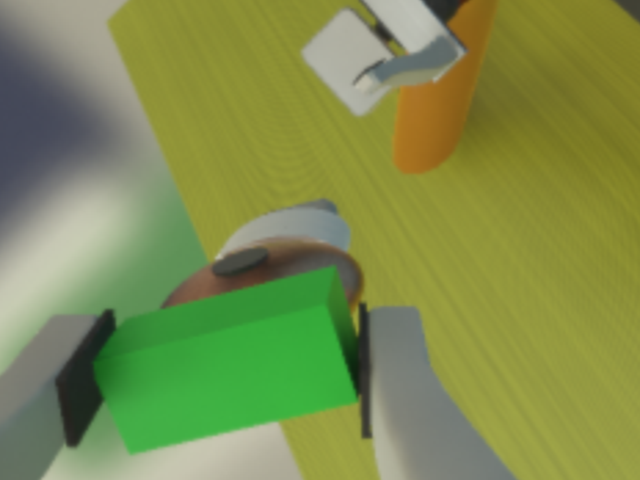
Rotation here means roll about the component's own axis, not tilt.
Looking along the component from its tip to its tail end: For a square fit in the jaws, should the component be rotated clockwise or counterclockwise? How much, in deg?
counterclockwise, 15.0°
